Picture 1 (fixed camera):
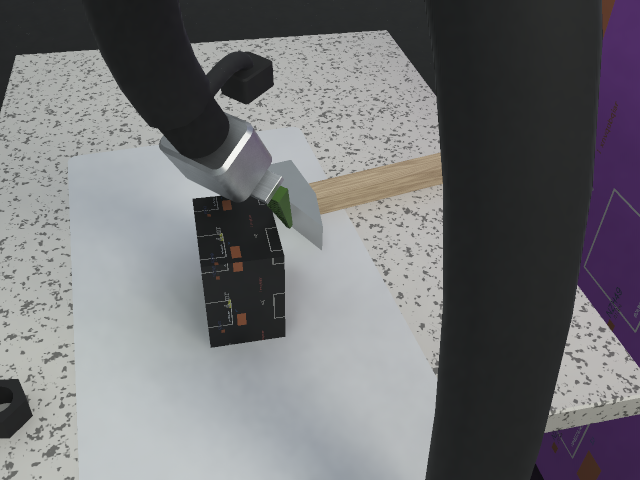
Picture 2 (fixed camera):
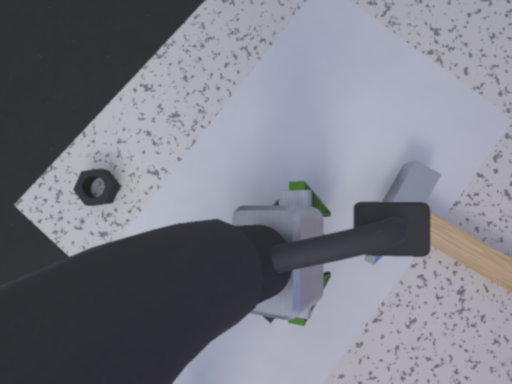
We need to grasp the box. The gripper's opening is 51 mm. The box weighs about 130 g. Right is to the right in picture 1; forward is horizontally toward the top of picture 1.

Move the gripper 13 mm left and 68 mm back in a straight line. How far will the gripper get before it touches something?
About 4 mm
